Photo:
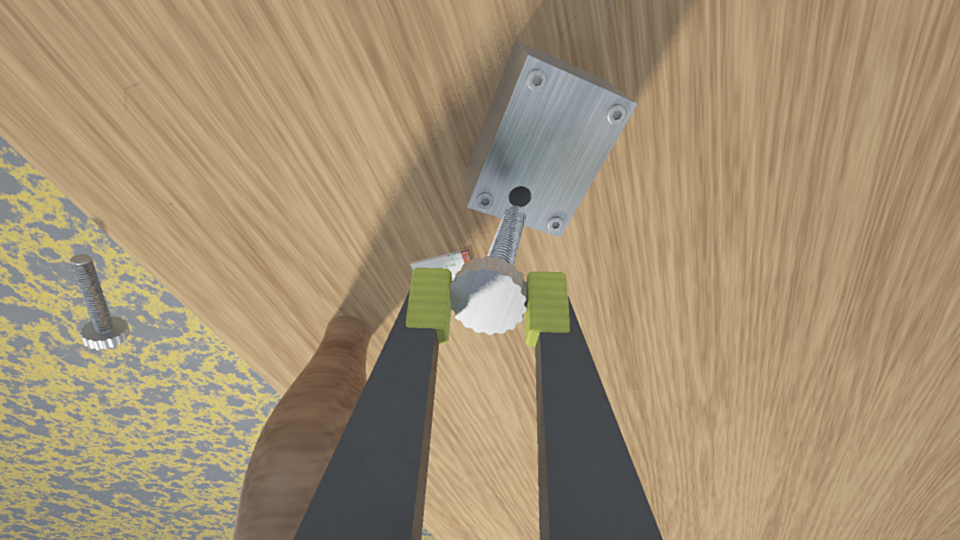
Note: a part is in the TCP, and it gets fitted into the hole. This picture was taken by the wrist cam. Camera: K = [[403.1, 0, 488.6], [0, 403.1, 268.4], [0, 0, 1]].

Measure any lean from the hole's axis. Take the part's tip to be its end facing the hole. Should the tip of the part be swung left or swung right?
It should be swung left.
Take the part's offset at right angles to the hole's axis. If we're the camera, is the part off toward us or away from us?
toward us
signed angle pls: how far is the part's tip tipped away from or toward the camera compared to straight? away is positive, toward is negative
+10°
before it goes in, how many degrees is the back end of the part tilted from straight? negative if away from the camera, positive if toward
+10°
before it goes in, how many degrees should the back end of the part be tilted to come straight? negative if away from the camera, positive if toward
-10°
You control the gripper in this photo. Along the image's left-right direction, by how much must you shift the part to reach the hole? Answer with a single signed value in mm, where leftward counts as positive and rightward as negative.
-3.5 mm
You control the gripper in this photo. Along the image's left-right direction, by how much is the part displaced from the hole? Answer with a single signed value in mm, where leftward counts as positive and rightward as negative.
+3.5 mm
